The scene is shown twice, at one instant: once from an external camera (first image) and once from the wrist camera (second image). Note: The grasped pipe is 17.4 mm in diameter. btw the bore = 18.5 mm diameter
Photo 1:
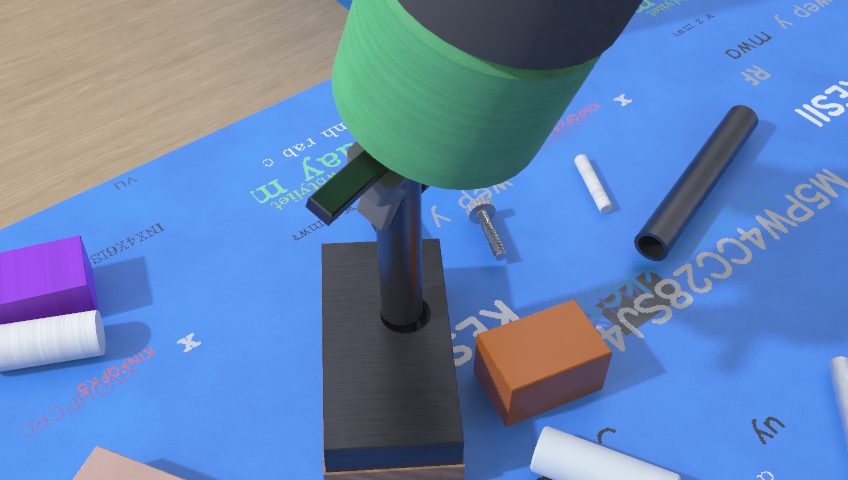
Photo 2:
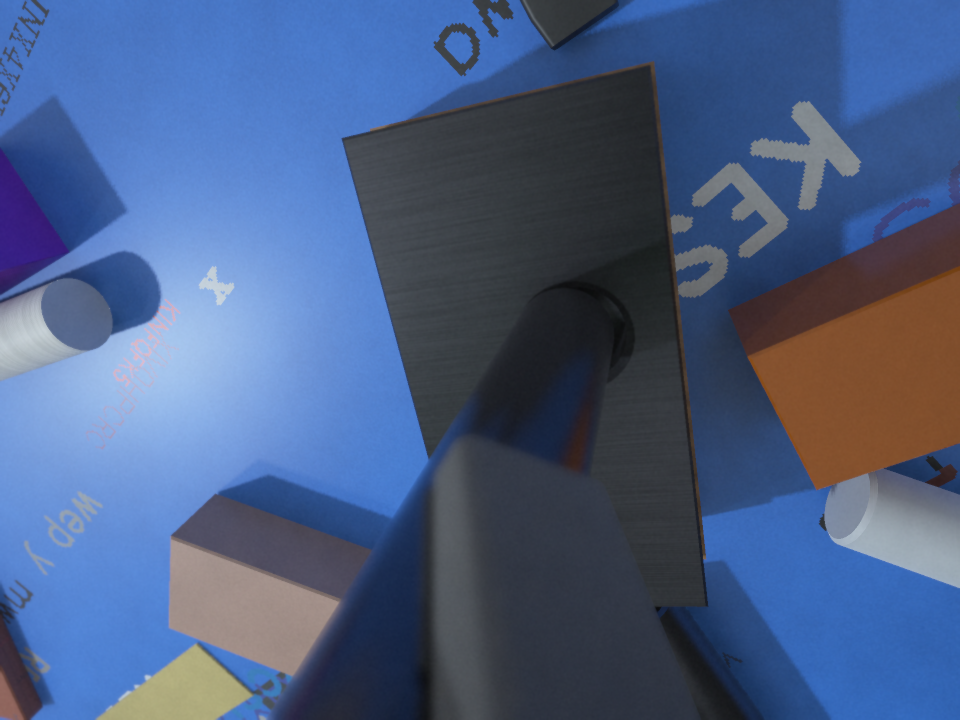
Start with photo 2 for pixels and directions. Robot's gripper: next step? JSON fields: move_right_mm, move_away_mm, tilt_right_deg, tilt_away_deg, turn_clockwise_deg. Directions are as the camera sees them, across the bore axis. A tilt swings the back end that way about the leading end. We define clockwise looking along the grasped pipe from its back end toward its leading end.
{"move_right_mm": 1.8, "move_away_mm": 0.6, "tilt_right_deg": 2, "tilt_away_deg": 0, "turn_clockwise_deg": 0}
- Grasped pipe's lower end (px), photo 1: (401, 309)
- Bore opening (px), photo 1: (405, 313)
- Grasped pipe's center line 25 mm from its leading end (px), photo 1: (400, 269)
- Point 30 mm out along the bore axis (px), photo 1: (405, 266)
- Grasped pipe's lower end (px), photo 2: (564, 334)
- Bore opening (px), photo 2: (574, 338)
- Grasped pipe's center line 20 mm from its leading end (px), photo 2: (547, 379)
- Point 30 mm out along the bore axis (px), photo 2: (554, 413)
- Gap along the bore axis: 0.0014 m
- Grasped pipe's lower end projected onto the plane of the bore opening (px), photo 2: (565, 332)
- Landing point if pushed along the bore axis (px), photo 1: (401, 311)
